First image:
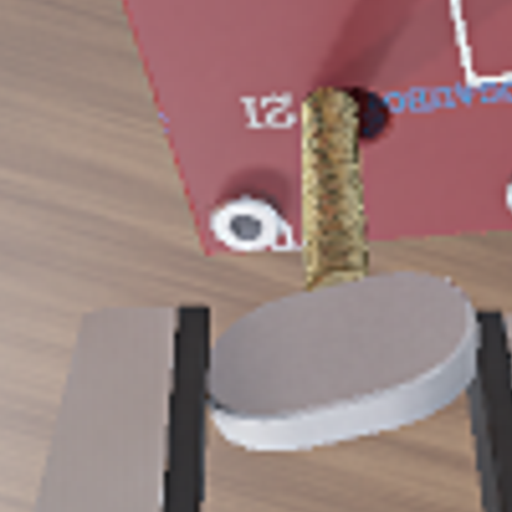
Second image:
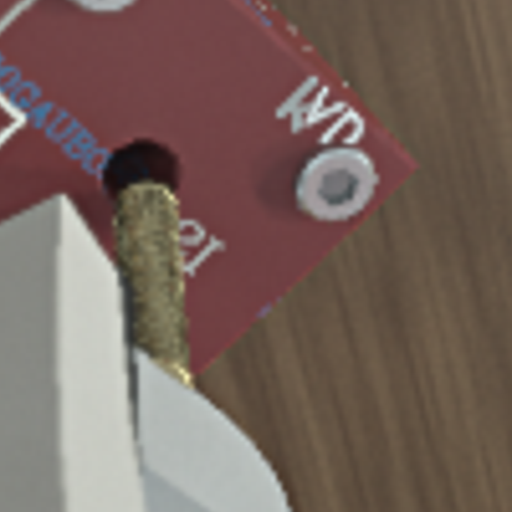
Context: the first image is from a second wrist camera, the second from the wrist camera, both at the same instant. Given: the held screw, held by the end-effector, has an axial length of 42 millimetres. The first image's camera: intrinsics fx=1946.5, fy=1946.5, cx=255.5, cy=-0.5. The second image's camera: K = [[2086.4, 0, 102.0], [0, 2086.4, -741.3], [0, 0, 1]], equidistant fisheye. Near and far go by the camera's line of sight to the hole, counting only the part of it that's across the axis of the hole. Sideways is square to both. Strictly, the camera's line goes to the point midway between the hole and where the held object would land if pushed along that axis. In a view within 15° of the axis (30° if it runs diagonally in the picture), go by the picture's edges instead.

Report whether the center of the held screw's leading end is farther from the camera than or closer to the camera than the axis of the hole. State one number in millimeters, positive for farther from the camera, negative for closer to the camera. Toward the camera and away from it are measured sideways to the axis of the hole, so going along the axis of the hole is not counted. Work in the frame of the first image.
-1
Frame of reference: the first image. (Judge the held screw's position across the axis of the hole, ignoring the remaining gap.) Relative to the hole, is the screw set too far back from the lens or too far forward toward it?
Too far forward toward the lens, 1 mm.
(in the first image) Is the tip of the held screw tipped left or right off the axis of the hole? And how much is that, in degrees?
left, 5°
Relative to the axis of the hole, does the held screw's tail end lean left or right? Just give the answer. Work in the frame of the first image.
right
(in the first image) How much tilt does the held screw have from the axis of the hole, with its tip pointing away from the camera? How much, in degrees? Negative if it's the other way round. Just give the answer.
11
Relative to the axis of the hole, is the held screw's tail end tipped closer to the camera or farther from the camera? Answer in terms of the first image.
closer
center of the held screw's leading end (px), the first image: [328, 110]
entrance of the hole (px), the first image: [356, 117]
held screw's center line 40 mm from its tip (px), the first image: [343, 405]
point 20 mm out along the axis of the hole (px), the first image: [339, 282]
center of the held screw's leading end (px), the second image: [145, 208]
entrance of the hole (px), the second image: [139, 176]
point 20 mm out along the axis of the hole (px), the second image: [204, 290]
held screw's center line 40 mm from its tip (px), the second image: [158, 487]
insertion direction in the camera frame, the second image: [-0.21, 0.01, 0.98]
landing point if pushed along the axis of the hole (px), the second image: [144, 205]
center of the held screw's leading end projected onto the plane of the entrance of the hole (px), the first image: [329, 106]
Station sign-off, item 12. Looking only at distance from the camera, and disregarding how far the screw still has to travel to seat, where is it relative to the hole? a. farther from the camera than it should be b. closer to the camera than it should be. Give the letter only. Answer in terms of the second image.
a
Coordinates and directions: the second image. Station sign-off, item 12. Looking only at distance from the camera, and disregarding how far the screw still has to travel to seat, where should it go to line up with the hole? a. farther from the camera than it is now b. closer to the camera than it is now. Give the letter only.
b
